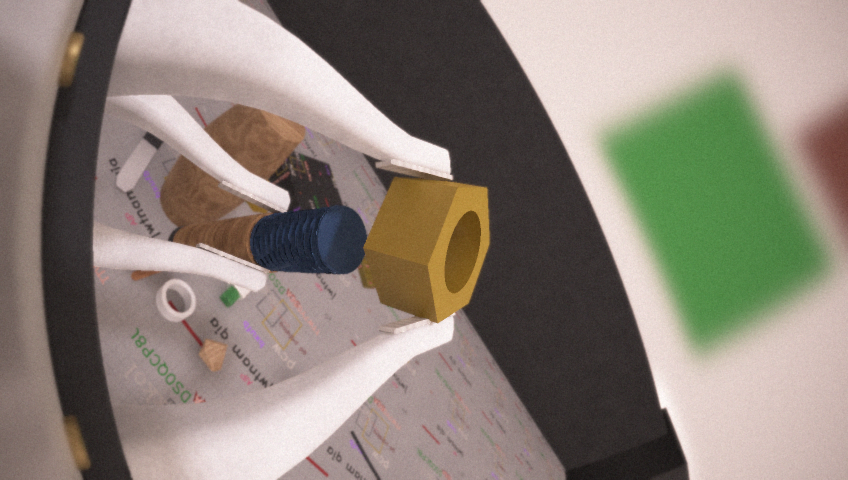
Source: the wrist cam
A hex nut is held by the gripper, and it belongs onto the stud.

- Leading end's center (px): (405, 238)
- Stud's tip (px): (345, 239)
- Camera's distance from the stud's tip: 10.6 cm
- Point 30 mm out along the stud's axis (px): (437, 236)
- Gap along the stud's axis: 16 mm
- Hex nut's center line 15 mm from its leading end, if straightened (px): (455, 236)
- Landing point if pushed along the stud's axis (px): (361, 239)
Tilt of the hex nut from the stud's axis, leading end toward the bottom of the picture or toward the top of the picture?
Up
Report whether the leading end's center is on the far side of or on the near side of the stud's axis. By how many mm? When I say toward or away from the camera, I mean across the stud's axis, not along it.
Far side, 7 mm
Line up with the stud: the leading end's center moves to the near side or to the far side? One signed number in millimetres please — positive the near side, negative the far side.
7
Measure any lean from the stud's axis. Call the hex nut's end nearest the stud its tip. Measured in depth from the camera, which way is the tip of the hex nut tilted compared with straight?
Toward the camera
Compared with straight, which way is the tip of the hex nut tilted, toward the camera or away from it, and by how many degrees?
Toward the camera, 5.3°
